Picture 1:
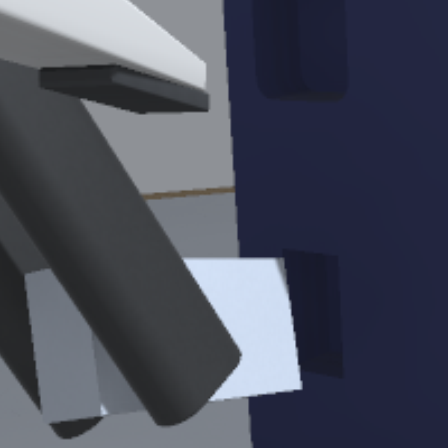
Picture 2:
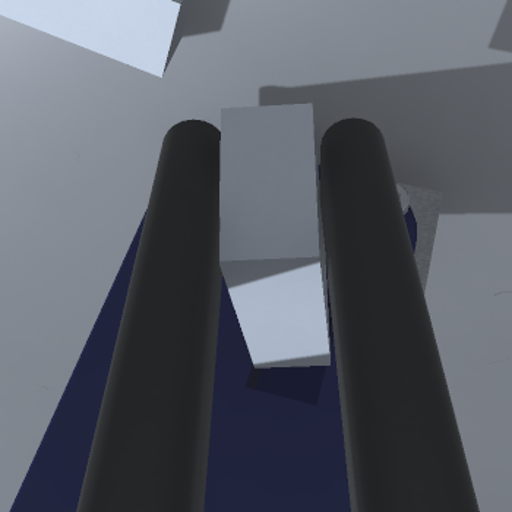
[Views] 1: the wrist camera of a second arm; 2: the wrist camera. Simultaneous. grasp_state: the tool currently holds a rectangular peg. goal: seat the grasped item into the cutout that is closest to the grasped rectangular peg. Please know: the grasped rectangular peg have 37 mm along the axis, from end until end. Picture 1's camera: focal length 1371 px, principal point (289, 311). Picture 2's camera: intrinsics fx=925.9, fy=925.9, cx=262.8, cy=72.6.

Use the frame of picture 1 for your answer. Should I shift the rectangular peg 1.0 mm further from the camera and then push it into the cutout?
Not yet. Swing the rectangular peg's tail end 10° toward the bottom of the picture and 6° further from the camera, pivoting on its leading end. Roll it 16° clockwise, as seen from its tail end. Then make that move, and slide it straight in.
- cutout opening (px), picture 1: (312, 313)
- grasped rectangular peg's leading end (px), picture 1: (264, 328)
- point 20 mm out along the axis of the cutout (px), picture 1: (219, 348)
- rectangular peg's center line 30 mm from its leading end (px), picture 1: (107, 339)
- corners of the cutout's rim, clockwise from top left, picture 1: (281, 248), (338, 255), (343, 379), (288, 367)
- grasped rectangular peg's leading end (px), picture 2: (290, 301)
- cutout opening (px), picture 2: (296, 339)
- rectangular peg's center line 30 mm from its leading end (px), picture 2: (273, 208)
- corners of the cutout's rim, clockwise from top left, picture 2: (278, 279), (344, 295), (316, 405), (245, 387)
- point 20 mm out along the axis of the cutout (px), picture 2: (298, 264)
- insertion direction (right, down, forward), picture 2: [0.01, 0.70, 0.71]
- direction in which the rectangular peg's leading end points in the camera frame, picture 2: [0.09, 0.55, 0.83]
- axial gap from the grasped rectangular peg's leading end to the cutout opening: 11.6 mm
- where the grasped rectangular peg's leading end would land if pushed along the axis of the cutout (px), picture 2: (290, 342)
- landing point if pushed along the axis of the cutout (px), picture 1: (316, 309)
